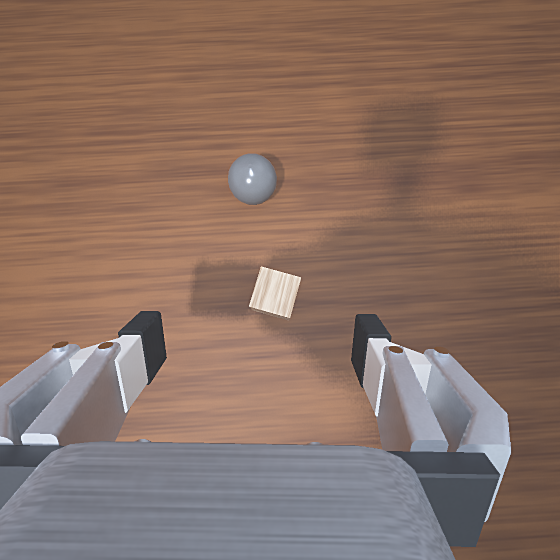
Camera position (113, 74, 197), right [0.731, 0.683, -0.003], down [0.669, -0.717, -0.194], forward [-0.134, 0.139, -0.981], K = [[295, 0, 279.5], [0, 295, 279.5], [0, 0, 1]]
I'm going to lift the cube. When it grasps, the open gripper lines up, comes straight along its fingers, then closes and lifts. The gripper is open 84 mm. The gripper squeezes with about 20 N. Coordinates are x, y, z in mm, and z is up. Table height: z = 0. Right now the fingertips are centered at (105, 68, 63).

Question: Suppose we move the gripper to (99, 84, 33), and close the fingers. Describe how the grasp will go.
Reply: The fingers miss it, and close on air.

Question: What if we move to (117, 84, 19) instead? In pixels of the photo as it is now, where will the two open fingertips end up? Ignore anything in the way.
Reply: (225, 329) and (367, 331)

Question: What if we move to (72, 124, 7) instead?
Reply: (224, 240) and (349, 241)

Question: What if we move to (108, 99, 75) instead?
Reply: (210, 284) and (411, 287)

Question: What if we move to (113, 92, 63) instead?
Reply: (215, 307) and (401, 310)

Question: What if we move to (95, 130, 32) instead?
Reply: (250, 244) and (395, 246)

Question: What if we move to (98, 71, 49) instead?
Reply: (170, 321) and (339, 323)

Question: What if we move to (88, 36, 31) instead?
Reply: (122, 357) and (276, 359)
